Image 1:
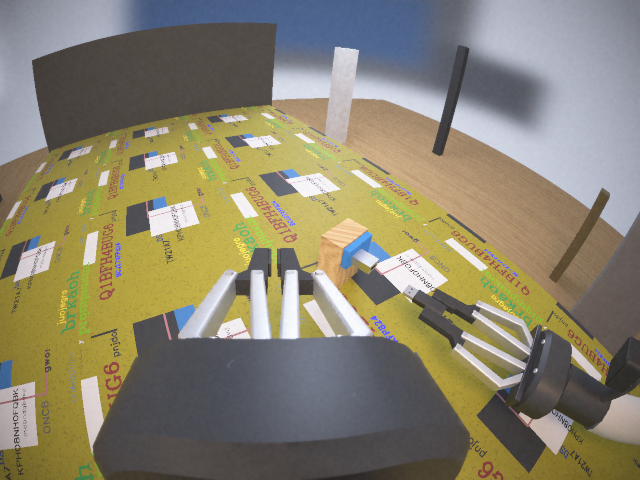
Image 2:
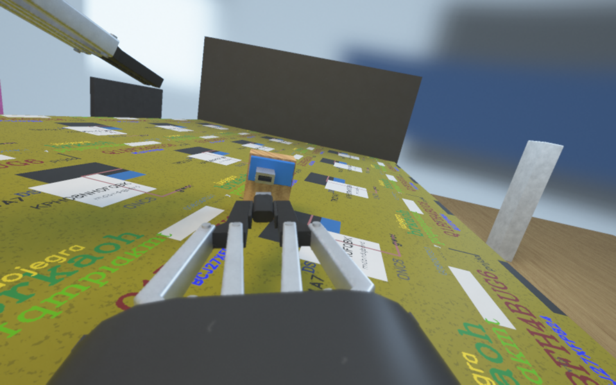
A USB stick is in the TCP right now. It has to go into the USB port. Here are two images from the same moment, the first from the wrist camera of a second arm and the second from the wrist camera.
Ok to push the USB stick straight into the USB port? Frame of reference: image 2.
No. Twist the USB stick 8° clockwise, as seen from its back end. Move the USB stick 1.4 mm to the right and 2.7 mm toward the top of the picture. Then push it straight in.
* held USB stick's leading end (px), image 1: (405, 289)
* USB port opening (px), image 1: (373, 266)
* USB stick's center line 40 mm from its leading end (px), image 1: (439, 309)
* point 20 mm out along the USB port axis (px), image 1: (389, 276)
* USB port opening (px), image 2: (264, 178)
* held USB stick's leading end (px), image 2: (263, 194)
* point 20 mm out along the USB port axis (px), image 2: (264, 184)
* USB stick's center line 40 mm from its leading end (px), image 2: (263, 213)
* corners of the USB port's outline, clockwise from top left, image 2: (258, 174), (272, 177), (271, 182), (257, 180)
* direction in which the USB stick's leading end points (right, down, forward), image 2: [-0.15, -0.30, 0.94]
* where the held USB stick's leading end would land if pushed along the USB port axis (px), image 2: (263, 181)
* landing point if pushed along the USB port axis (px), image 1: (372, 269)
